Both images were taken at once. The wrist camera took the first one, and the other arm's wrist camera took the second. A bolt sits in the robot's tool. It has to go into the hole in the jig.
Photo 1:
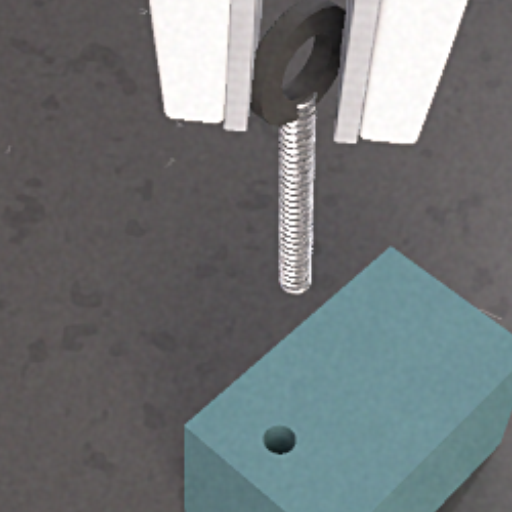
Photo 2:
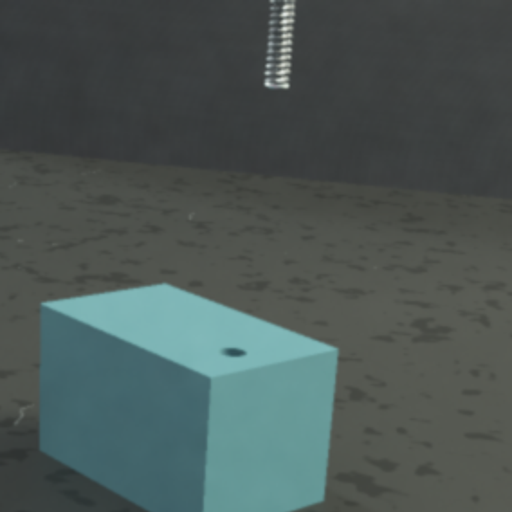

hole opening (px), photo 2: (232, 352)
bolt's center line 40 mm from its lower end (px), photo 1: (298, 45)
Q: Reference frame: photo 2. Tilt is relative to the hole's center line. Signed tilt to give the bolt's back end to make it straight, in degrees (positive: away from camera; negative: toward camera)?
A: +3°
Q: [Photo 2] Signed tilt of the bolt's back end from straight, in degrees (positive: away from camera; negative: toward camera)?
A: -3°
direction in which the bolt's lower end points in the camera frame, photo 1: [-0.01, 0.60, 0.80]
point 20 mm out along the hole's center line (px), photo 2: (239, 239)
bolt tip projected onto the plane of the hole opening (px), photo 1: (276, 464)
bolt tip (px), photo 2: (276, 86)
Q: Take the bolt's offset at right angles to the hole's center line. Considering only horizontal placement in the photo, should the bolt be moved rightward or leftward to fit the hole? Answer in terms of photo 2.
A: It should be moved leftward.
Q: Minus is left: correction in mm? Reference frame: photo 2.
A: -4.3 mm
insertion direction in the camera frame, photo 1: [-0.06, 0.61, 0.79]
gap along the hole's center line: 45.7 mm
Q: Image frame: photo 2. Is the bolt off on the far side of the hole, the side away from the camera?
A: No
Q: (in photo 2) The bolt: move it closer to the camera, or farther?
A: Farther
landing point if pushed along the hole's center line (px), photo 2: (257, 355)
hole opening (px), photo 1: (279, 439)
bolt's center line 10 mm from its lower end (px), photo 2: (281, 21)
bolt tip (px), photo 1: (295, 282)
